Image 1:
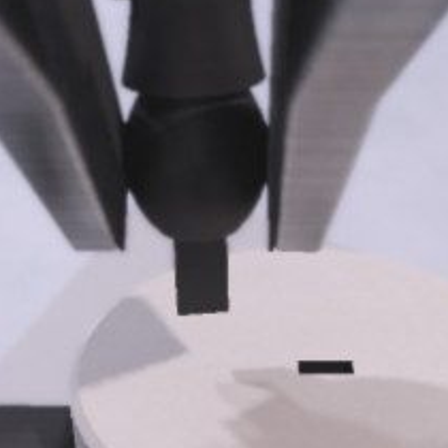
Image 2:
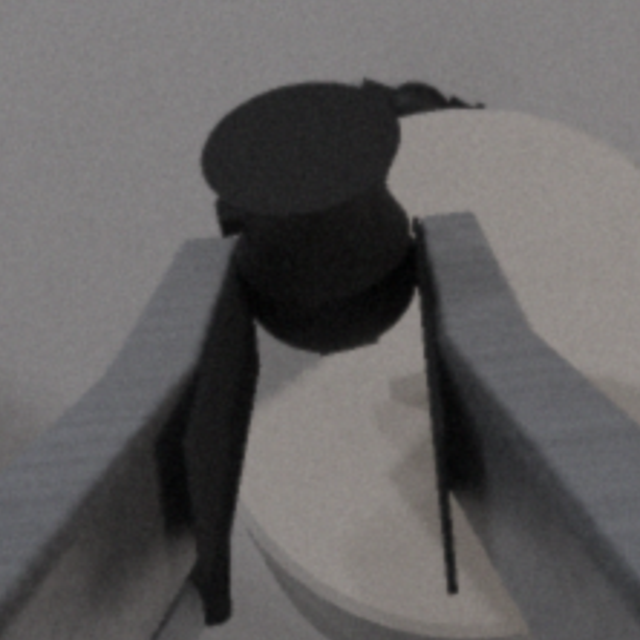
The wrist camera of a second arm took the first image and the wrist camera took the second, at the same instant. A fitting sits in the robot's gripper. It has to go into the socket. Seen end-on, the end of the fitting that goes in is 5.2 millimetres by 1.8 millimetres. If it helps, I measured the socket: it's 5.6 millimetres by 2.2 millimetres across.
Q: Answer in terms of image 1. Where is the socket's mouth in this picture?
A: x=325, y=367

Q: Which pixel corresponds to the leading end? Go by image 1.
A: x=202, y=309

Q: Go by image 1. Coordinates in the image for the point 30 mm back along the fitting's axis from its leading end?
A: x=191, y=11

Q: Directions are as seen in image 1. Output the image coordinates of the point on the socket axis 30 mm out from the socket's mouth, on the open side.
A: x=341, y=86

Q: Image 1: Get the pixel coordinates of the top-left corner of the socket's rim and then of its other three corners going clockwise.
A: x=298, y=361, x=351, y=361, x=353, y=374, x=299, y=373

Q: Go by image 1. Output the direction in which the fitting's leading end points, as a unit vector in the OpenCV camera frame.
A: [0.01, 0.84, 0.55]

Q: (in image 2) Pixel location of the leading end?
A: x=348, y=340

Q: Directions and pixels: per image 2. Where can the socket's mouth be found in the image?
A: x=493, y=362

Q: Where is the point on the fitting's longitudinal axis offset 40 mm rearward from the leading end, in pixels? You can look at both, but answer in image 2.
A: x=303, y=154

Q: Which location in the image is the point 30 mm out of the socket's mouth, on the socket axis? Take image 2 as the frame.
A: x=499, y=237

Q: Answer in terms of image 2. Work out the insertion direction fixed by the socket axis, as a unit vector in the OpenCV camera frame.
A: [-0.04, 0.50, 0.87]

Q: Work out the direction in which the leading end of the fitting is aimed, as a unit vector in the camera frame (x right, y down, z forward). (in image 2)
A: [-0.03, 0.48, 0.88]

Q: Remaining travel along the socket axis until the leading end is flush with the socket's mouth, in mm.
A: 6.2 mm

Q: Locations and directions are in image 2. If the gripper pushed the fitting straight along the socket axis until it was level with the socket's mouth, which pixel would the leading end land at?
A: x=352, y=362

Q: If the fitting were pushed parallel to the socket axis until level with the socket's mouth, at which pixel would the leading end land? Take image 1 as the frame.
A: x=204, y=359

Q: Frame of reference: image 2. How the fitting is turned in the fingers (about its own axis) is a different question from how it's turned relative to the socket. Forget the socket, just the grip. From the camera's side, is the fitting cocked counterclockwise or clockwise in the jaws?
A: counterclockwise

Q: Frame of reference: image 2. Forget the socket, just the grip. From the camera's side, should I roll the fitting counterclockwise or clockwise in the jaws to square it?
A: clockwise

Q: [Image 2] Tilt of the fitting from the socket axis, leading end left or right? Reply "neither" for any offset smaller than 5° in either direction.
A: neither

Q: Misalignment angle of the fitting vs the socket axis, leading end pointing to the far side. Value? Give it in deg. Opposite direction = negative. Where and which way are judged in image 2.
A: 1.0
